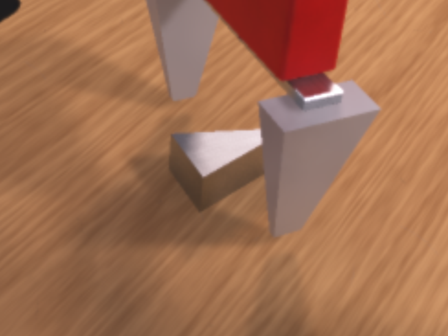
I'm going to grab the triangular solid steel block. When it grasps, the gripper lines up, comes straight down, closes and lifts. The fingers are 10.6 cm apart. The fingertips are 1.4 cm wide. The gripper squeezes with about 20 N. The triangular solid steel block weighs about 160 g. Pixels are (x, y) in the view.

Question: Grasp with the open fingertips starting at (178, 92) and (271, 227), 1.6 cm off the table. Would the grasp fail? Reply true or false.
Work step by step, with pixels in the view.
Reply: Way in: clear.
The fingers overlap it by 0.5 cm from their tips.
Width at the pads: 2.6 cm
Once gripped, the pads press on it about 15° from head-on.
Weight: about 160 g
Center of mass: (219, 163), 0.0 cm horizontally from the middle of where it's gripped
The pads can hold that.
Answer: false
